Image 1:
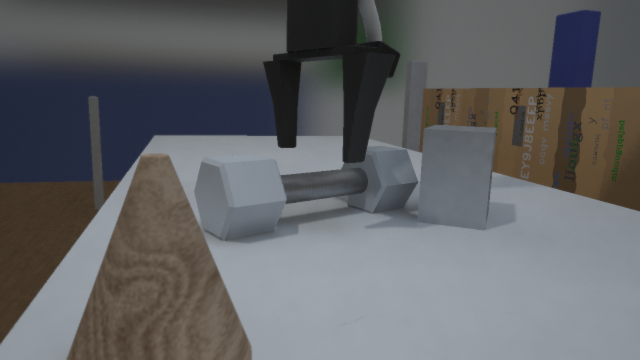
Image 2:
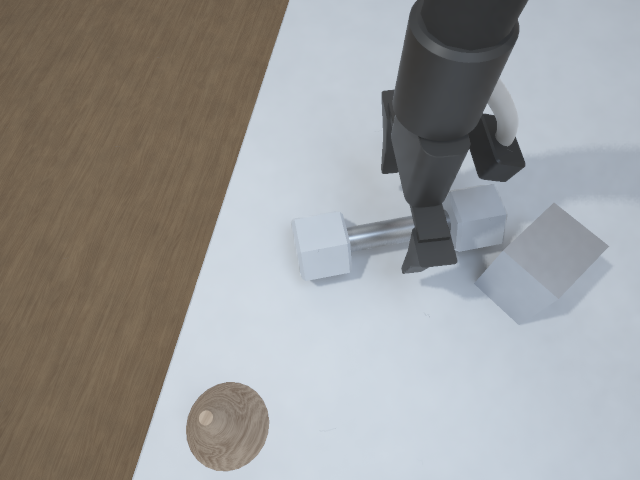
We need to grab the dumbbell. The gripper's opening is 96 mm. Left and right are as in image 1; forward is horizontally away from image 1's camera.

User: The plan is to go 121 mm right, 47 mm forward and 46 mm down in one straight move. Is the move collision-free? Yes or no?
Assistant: No
